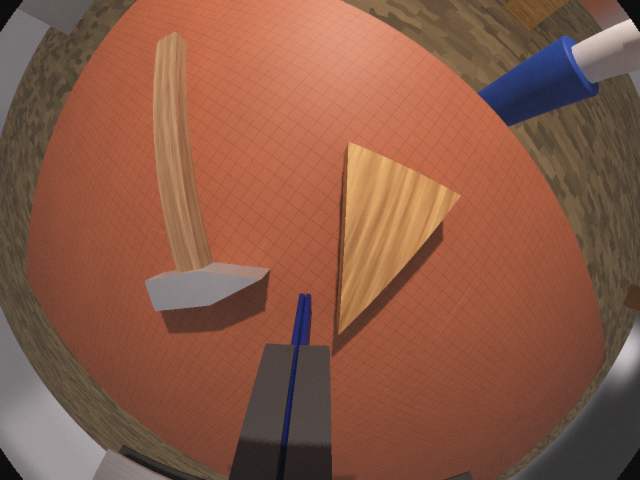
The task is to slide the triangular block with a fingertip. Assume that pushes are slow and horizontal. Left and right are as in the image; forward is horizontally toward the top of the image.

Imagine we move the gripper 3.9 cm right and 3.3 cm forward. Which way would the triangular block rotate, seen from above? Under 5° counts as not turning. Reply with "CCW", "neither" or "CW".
CCW

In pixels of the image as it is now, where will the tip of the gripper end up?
(365, 257)
